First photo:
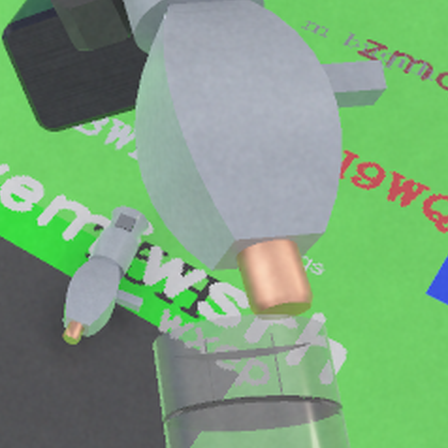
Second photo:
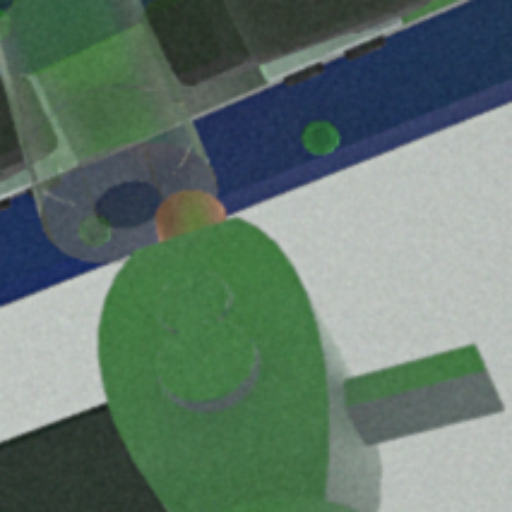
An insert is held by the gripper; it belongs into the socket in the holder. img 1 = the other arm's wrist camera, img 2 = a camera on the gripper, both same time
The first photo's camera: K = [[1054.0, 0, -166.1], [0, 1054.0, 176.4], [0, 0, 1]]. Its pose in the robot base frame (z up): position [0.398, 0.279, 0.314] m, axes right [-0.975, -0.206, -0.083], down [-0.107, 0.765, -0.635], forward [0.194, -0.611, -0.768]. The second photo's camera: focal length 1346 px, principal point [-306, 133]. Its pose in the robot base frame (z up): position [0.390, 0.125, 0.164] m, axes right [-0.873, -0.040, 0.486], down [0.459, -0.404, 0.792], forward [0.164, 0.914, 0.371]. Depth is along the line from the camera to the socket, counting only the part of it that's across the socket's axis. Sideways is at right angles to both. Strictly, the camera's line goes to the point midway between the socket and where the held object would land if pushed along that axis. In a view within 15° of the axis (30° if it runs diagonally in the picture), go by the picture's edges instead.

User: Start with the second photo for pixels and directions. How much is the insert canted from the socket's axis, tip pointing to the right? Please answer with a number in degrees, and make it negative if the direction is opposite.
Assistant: 5
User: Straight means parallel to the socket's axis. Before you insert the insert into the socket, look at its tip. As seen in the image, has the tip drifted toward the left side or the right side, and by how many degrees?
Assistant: The right side, 5 degrees
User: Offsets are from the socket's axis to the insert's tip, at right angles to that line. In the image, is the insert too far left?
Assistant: No
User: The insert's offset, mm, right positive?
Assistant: 4 mm
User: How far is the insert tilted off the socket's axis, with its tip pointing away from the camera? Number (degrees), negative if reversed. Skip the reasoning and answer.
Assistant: 3
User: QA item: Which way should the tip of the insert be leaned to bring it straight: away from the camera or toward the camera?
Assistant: The tip should be leaned 3° toward the camera.
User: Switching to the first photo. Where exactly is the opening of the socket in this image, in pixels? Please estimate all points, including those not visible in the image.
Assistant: [237, 338]
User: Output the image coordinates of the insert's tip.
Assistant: [284, 311]
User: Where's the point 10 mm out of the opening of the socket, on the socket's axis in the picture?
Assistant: [220, 234]
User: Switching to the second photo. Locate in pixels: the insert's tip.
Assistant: [187, 209]
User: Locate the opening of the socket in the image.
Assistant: [128, 205]
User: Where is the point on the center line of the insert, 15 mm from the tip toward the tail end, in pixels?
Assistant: [224, 351]
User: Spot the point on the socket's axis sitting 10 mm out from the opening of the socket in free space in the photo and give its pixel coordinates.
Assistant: [159, 294]
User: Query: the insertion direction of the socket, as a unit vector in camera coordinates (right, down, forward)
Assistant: [0.00, -0.67, 0.75]
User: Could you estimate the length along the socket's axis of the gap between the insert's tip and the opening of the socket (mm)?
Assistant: 2 mm
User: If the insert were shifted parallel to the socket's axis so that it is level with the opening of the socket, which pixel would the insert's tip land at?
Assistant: [180, 190]
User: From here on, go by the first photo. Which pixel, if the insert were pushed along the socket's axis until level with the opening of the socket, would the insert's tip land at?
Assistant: [288, 336]
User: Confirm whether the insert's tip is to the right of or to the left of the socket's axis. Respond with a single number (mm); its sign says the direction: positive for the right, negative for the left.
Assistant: 4
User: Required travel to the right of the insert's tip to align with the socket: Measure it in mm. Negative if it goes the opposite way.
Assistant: -4
